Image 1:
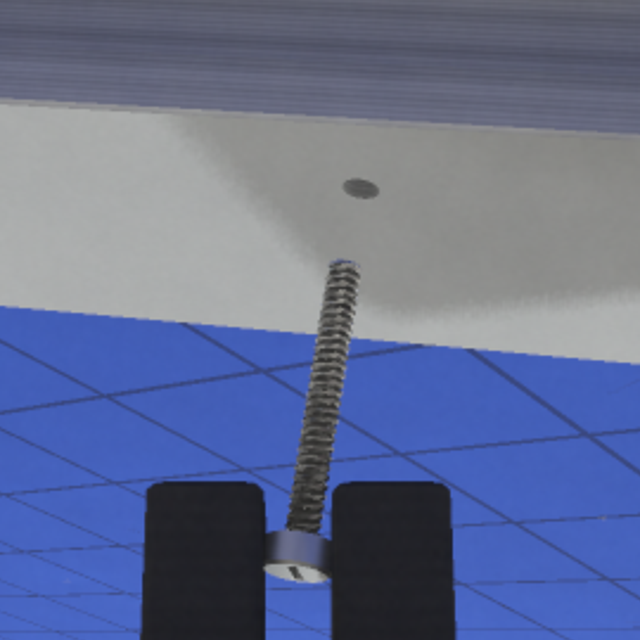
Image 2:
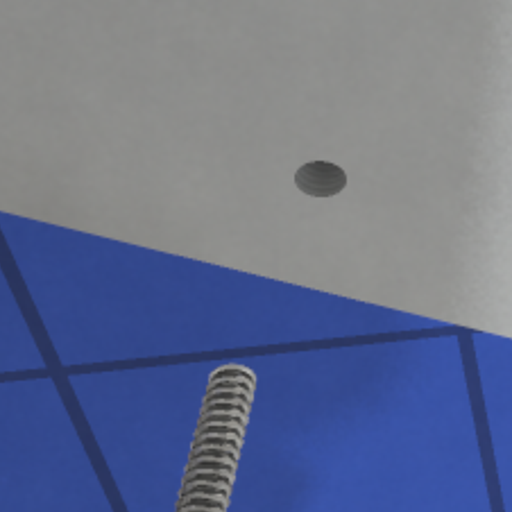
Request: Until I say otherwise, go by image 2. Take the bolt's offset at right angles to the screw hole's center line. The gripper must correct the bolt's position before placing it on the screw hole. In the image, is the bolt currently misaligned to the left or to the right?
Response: To the left
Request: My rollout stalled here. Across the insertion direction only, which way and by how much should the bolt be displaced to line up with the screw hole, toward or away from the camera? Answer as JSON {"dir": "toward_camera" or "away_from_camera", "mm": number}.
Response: {"dir": "toward_camera", "mm": 7}
